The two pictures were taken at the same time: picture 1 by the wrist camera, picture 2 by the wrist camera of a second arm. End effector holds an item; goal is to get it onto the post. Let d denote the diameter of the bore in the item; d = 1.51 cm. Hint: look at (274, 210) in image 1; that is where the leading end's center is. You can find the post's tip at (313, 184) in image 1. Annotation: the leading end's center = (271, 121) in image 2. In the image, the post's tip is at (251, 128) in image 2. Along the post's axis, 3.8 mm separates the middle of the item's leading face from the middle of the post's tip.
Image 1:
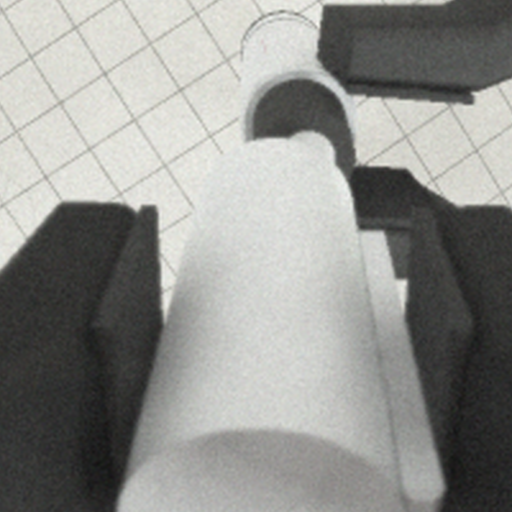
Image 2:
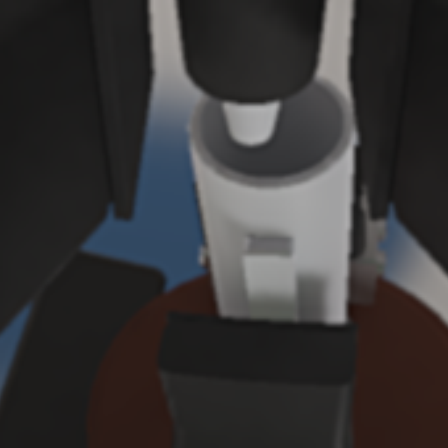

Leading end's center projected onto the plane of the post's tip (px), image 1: (273, 198)

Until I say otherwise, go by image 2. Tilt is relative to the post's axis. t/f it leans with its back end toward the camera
false

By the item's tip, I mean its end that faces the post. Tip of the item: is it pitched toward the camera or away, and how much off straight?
Toward, 3°

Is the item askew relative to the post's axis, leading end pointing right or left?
Left

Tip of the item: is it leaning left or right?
Left.

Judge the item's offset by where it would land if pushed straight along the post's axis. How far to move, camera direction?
4 mm toward the camera.
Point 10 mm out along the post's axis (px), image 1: (321, 217)
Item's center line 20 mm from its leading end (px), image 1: (270, 302)
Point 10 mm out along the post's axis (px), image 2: (251, 188)
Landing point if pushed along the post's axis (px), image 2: (271, 97)
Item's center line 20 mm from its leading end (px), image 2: (277, 221)

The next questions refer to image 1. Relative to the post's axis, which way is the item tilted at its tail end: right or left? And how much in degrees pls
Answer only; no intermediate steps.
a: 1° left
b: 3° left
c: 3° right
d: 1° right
b
